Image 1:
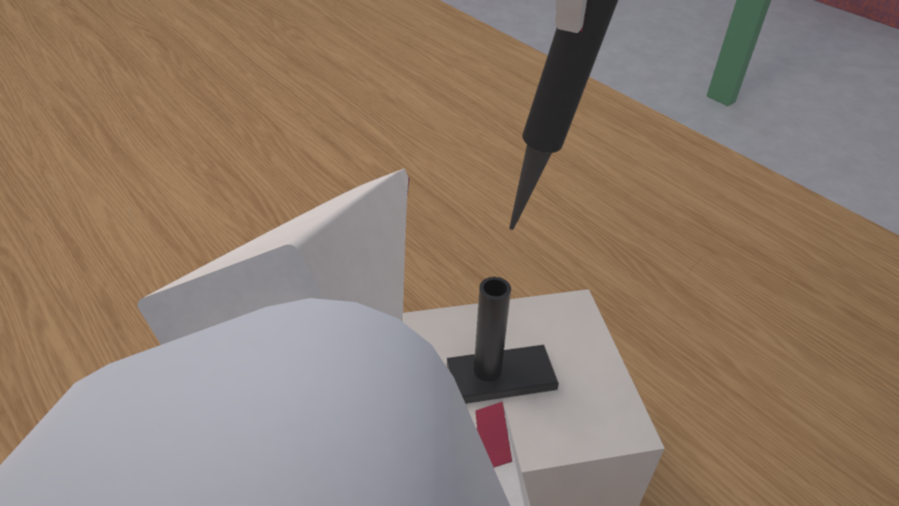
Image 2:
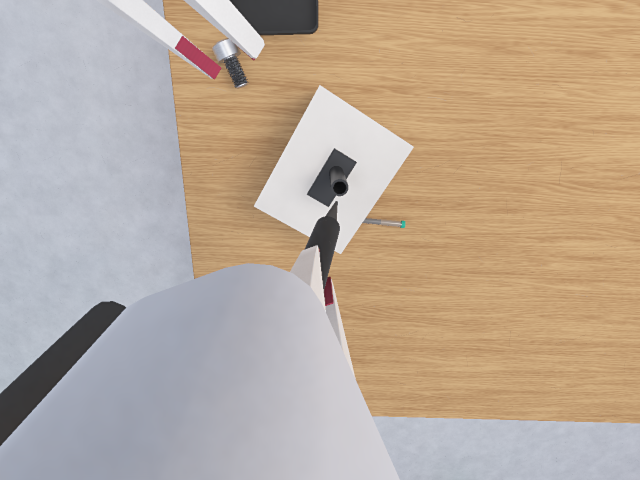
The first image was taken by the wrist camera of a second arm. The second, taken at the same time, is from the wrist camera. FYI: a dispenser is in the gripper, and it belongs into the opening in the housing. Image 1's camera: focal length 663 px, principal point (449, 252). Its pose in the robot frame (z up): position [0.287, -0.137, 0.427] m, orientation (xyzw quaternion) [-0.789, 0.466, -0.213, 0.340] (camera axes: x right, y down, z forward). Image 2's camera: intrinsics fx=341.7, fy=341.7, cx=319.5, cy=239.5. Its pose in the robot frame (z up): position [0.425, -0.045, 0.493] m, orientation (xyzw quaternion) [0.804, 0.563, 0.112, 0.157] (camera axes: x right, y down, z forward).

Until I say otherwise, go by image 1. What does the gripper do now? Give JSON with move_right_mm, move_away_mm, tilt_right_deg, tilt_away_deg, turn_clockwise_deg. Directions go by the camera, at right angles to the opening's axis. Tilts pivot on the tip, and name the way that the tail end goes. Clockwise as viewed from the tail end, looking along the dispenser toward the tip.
{"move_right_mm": -4.7, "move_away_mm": 1.9, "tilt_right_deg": -10, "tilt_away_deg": 3, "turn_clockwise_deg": 0}
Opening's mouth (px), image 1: (495, 287)
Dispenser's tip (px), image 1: (511, 228)
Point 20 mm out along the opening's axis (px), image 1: (498, 258)
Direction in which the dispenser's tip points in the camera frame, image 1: [-0.18, 0.67, 0.72]
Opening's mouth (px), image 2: (339, 187)
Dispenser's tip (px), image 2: (336, 202)
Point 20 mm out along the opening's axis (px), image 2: (341, 193)
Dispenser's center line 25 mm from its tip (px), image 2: (332, 213)
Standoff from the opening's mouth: 40.5 mm
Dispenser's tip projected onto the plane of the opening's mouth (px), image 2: (334, 189)
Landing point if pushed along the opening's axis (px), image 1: (504, 291)
